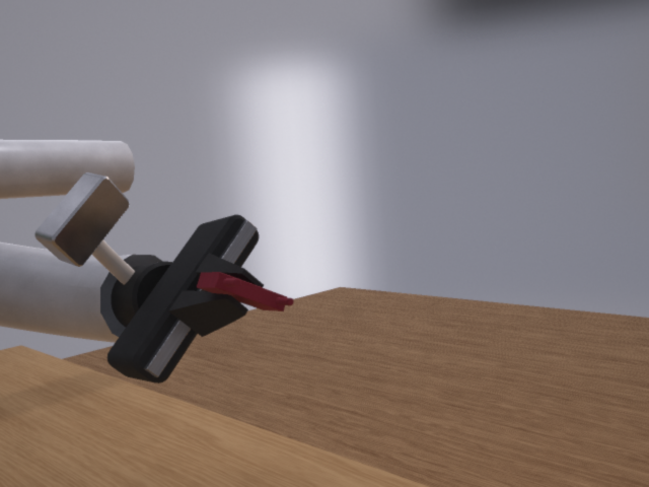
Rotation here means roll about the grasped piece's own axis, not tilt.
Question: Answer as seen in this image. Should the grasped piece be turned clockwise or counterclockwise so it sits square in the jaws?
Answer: Clockwise
